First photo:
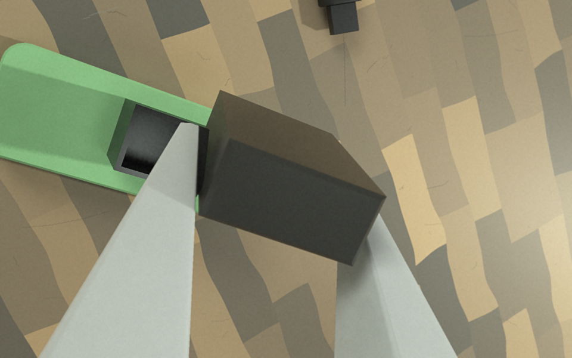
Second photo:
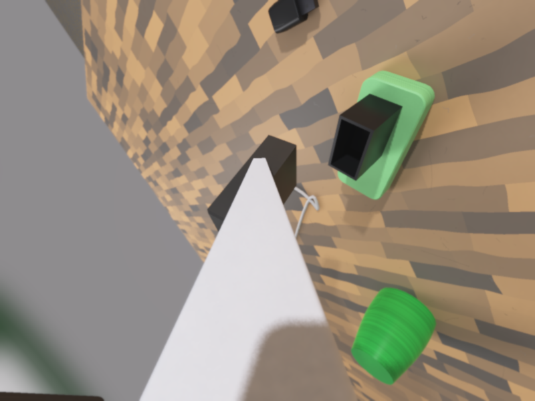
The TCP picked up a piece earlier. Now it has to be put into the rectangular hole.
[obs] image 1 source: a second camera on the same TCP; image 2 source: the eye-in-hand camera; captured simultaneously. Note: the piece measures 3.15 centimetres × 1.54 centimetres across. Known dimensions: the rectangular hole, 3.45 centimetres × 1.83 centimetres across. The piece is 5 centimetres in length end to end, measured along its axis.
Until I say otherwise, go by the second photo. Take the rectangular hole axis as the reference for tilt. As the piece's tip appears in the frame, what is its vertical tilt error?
Tip tilted up

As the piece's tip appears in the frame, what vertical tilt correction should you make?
Tip tilted down

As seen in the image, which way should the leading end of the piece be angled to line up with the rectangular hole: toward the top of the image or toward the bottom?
bottom

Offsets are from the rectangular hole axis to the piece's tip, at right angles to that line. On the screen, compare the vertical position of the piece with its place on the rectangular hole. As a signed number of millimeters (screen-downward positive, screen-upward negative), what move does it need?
+17.3 mm

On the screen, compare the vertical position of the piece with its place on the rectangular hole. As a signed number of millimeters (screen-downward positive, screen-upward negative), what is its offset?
-17.3 mm
